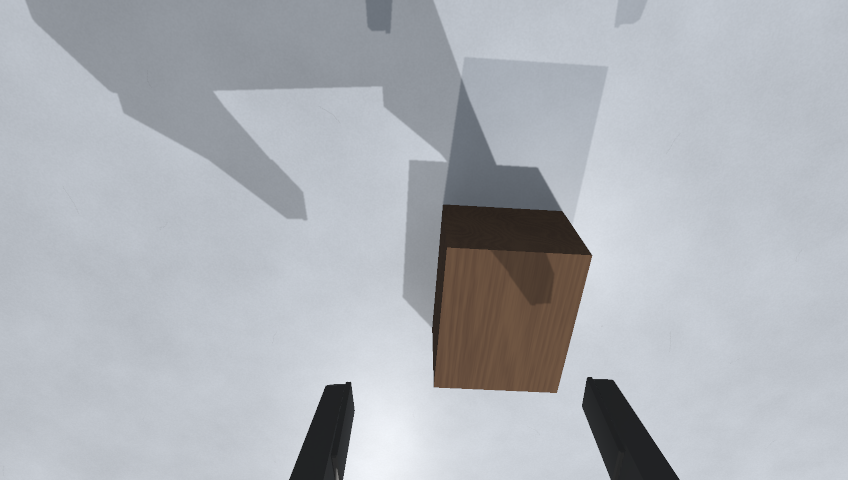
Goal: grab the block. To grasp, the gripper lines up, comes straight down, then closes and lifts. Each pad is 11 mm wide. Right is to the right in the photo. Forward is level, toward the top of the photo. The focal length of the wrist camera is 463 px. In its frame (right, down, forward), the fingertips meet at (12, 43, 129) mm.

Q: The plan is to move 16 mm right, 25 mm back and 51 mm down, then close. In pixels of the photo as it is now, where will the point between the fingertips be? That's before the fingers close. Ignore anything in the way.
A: (493, 345)

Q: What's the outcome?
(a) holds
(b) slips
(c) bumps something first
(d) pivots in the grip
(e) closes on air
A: a

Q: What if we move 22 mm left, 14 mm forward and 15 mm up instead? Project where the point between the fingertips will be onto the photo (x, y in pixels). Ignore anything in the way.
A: (381, 398)

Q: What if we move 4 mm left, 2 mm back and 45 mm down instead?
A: (446, 305)

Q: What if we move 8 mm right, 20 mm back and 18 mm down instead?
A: (486, 398)

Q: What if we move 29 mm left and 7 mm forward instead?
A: (360, 374)

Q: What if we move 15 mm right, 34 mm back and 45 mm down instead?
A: (493, 373)

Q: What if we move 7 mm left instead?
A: (443, 392)

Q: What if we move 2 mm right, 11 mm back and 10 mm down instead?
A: (469, 394)
